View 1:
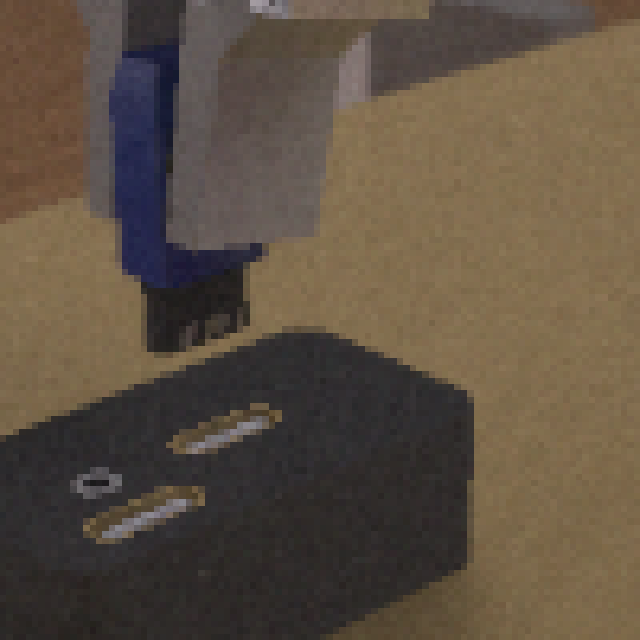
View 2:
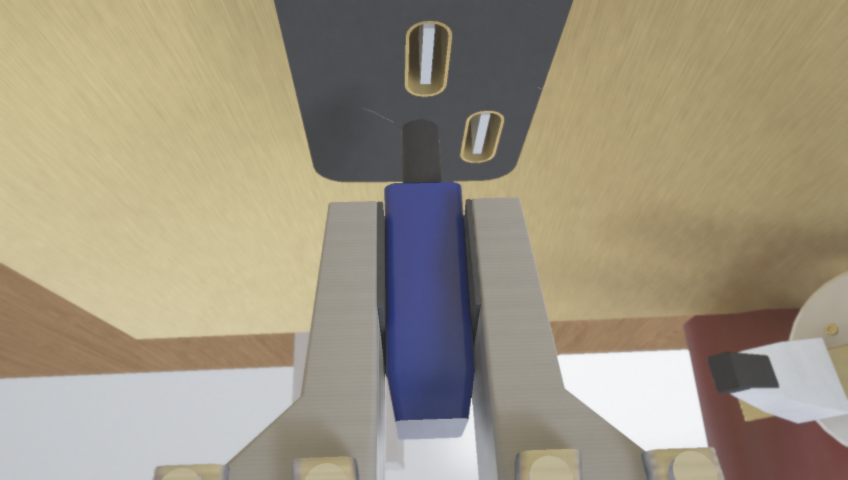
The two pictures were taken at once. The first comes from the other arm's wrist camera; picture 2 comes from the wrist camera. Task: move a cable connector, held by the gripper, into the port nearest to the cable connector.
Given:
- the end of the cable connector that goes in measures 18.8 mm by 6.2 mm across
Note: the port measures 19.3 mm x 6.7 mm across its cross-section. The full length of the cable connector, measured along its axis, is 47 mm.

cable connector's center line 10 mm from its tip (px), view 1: (195, 277)
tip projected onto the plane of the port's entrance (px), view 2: (416, 72)
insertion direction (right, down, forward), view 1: [0.07, 0.83, 0.55]

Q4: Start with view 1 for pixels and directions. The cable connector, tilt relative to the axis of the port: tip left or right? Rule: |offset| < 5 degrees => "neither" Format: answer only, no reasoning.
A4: neither

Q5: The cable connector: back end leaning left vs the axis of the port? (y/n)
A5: no
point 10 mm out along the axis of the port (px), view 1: (222, 374)
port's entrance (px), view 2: (427, 61)
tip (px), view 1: (197, 337)
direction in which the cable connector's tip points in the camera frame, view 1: [0.04, 0.84, 0.54]
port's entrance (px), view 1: (226, 430)
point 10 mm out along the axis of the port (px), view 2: (429, 108)

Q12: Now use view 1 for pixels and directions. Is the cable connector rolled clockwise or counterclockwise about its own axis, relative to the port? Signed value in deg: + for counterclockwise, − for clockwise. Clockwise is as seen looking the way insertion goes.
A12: +2

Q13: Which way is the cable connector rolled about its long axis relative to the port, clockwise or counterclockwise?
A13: counterclockwise
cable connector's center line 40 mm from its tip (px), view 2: (429, 383)
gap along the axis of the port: 17 mm
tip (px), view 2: (419, 151)
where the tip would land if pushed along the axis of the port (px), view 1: (205, 432)

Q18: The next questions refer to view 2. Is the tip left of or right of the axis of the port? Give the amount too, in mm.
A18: left, 2 mm

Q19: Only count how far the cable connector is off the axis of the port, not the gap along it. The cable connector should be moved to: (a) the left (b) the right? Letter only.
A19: b
